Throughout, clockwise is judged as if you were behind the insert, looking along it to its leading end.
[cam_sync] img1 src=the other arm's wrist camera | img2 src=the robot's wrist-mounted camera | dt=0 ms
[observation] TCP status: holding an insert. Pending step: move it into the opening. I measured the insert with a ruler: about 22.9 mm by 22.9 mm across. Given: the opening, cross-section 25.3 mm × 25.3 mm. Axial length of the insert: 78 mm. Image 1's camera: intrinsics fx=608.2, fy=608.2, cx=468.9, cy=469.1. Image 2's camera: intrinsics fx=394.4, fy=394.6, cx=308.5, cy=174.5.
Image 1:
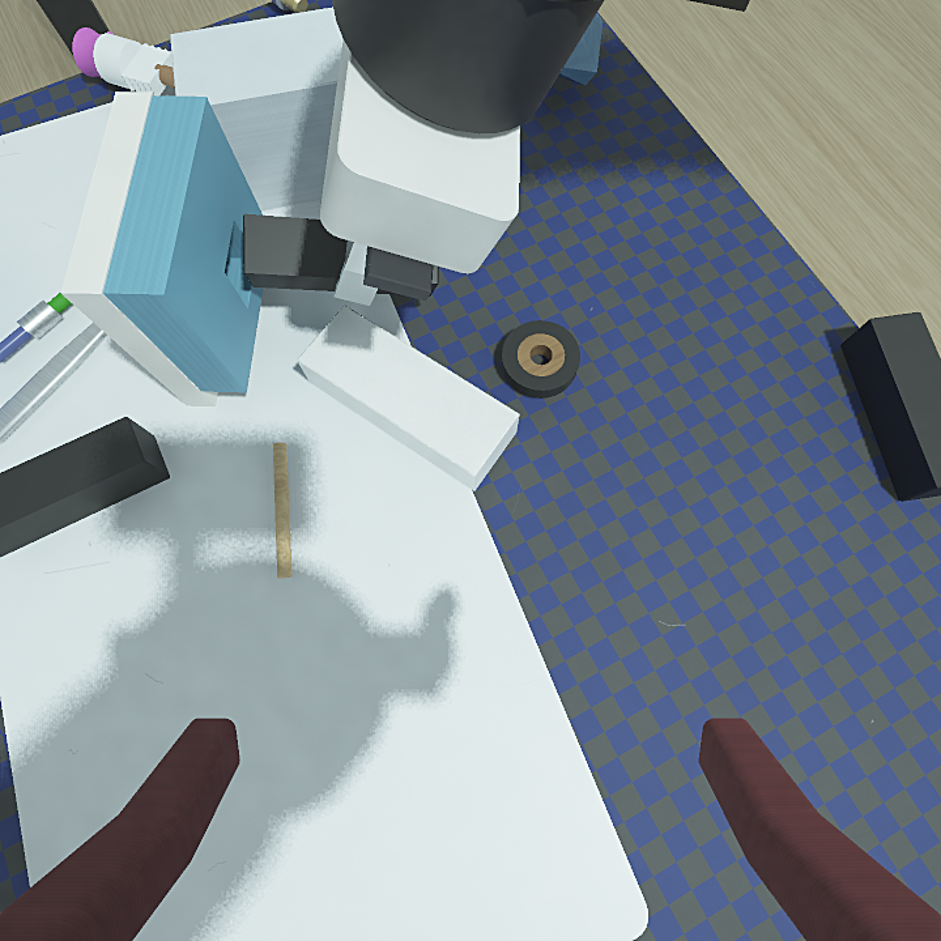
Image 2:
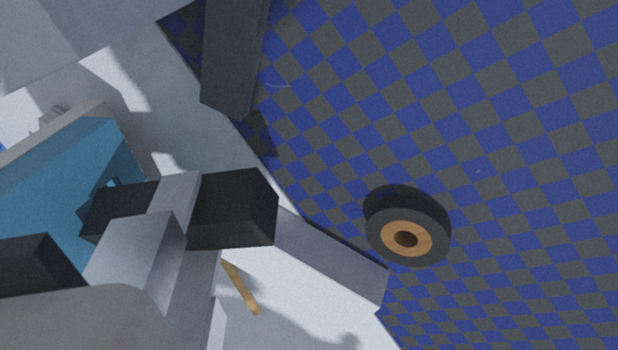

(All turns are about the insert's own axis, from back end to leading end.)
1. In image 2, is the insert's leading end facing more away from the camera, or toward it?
Away
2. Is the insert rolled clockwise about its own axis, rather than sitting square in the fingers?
No
